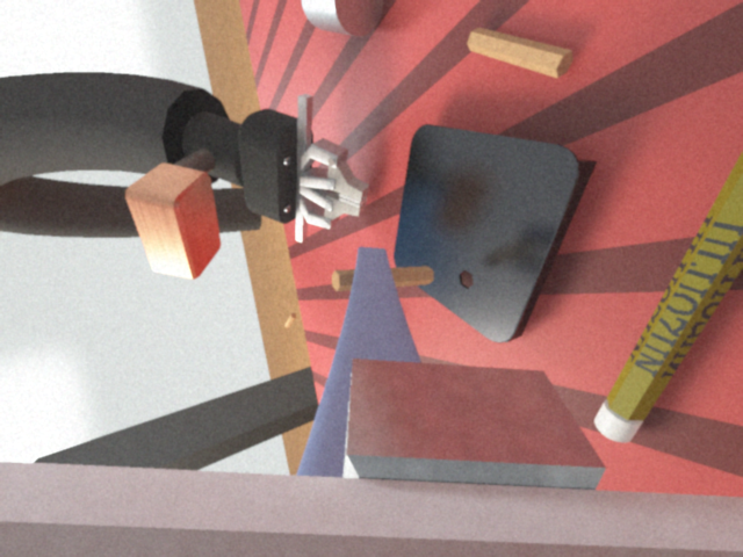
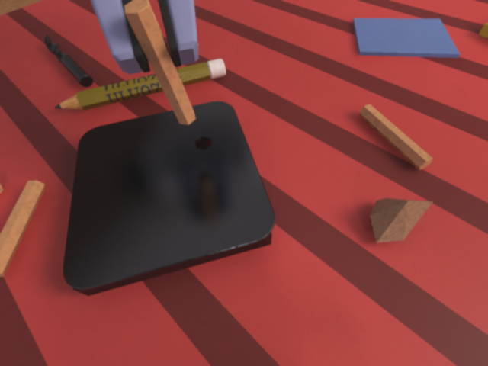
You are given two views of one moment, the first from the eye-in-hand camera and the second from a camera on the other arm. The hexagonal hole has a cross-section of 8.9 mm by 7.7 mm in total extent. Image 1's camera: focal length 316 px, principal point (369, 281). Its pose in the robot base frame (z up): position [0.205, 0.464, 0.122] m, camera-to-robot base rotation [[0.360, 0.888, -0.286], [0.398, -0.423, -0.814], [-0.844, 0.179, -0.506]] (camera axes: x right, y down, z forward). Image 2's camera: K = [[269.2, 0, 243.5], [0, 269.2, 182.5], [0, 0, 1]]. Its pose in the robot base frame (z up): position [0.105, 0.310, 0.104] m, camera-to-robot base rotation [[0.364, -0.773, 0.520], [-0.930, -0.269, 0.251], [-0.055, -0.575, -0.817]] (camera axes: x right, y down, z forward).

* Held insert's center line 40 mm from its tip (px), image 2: (141, 17)
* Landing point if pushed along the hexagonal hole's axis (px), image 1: (461, 268)
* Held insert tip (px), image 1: (428, 275)
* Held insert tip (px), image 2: (187, 118)
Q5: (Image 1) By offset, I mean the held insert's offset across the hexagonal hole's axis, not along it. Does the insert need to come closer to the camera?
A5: Yes.
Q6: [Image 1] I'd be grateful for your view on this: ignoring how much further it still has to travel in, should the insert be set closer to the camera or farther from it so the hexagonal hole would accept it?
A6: closer
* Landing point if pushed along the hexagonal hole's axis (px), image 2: (196, 151)
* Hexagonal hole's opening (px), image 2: (203, 143)
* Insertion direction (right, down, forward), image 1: [0.84, -0.18, 0.51]
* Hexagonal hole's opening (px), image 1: (466, 279)
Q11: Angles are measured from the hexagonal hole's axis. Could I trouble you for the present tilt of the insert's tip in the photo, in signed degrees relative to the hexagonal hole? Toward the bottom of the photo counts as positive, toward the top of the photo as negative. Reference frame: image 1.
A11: +7.2°
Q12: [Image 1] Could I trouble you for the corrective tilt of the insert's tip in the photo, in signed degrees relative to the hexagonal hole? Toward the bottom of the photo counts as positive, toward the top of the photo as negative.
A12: -7.2°
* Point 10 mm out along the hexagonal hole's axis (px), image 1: (450, 283)
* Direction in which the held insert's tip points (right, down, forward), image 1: [0.87, -0.06, 0.50]
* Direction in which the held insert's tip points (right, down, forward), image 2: [0.13, 0.49, 0.86]
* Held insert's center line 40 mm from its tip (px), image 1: (343, 280)
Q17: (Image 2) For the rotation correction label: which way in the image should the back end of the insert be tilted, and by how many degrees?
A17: Right, 5.8°
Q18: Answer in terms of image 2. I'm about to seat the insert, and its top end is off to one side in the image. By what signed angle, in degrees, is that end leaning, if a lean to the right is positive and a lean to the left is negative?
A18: -5.8°
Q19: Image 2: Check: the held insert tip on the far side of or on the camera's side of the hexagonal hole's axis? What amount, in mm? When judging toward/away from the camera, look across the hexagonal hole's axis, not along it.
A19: Camera's side, 4 mm
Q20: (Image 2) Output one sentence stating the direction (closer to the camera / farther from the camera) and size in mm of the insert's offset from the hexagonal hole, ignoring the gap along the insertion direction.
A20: The insert is 4 mm closer to the camera.
